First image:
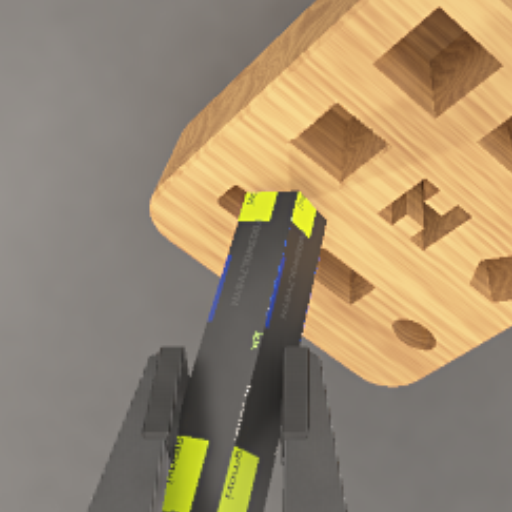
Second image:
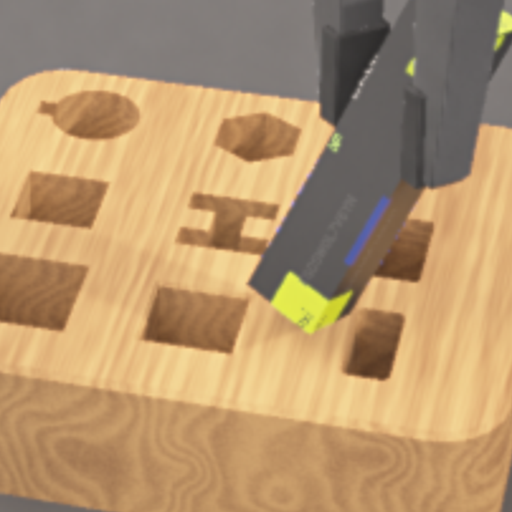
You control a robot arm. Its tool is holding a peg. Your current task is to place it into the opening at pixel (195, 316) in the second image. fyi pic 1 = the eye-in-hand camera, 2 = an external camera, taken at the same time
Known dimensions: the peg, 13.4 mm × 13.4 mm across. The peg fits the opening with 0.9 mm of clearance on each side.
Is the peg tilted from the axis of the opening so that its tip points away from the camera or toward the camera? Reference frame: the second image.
Toward
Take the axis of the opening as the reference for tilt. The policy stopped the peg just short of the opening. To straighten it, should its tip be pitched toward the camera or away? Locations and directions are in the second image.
Its tip should be pitched away from the camera.
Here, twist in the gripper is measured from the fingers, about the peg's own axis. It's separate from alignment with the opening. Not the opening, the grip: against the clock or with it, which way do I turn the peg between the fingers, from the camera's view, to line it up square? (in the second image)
with
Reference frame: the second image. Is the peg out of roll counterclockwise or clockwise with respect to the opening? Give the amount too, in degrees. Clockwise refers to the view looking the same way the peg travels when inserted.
Clockwise, 24°
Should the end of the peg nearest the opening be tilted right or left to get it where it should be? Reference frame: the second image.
right
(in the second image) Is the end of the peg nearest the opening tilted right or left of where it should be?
left
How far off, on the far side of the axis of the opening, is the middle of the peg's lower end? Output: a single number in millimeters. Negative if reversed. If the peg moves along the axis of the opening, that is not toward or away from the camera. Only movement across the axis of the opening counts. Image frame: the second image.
-2.2
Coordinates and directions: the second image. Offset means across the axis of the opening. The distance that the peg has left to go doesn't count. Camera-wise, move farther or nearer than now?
Farther
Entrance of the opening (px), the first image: (338, 145)
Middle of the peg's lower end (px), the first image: (287, 206)
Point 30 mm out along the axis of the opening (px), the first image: (326, 248)
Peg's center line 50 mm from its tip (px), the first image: (217, 472)
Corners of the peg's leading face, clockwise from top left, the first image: (246, 192), (299, 190), (327, 220), (276, 221)
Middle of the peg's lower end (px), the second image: (298, 299)
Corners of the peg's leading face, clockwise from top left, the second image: (245, 284), (287, 265), (350, 314), (309, 333)
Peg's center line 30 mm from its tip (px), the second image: (383, 152)
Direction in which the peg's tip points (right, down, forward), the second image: [-0.35, 0.77, 0.54]
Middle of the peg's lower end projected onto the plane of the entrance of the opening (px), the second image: (296, 330)
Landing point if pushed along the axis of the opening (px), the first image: (291, 187)
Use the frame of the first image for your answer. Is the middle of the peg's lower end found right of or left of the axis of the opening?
Left
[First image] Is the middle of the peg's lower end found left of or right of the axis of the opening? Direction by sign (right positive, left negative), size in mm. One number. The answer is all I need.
-9.0
